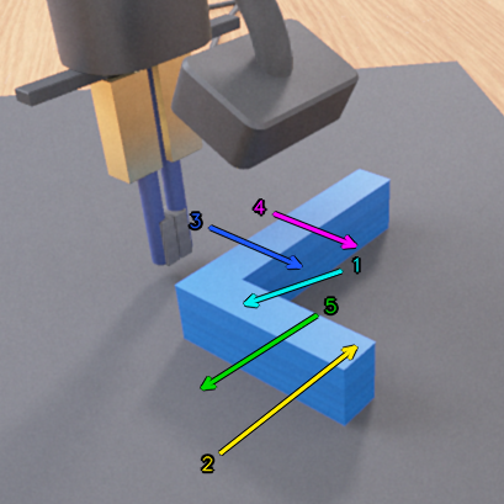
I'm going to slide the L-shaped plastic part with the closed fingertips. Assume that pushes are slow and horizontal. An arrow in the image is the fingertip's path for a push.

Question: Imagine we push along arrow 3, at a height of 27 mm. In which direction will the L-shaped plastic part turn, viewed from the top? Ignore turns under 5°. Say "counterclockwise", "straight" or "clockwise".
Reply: straight

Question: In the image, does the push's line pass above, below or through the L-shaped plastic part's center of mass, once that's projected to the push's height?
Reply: Through it

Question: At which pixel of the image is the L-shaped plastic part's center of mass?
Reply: [293, 282]

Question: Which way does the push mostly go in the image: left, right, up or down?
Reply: right
